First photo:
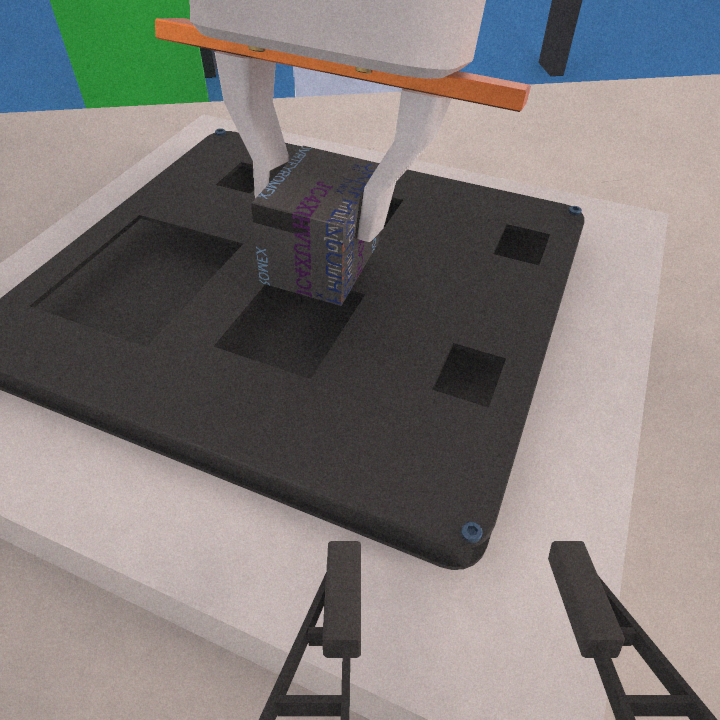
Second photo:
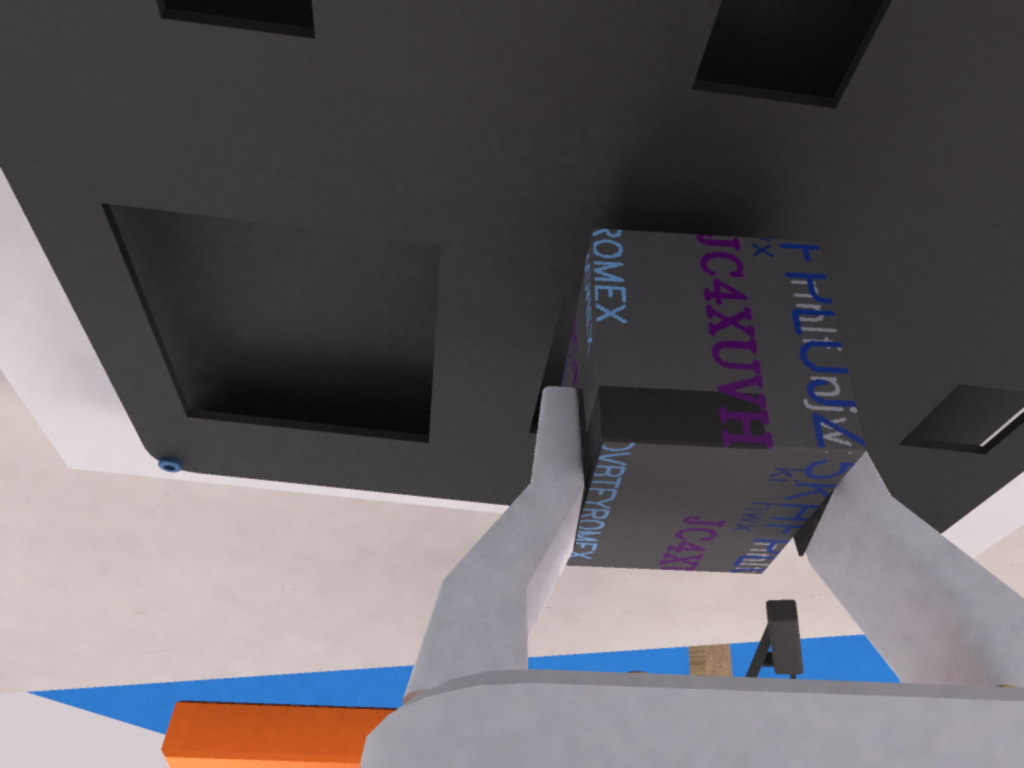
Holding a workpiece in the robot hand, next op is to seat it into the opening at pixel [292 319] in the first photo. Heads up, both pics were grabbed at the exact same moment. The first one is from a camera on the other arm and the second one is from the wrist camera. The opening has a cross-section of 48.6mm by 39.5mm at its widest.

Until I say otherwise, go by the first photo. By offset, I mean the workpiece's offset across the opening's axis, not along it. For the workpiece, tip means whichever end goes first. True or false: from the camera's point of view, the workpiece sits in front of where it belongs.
False
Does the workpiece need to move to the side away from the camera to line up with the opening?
No
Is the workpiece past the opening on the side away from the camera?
Yes
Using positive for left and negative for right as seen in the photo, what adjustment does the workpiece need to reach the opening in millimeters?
+13.1 mm
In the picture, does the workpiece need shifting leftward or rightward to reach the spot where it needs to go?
It needs shifting leftward.
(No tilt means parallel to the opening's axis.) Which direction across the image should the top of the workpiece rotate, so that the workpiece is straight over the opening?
Left
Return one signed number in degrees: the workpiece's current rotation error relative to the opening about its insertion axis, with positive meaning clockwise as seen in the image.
-3
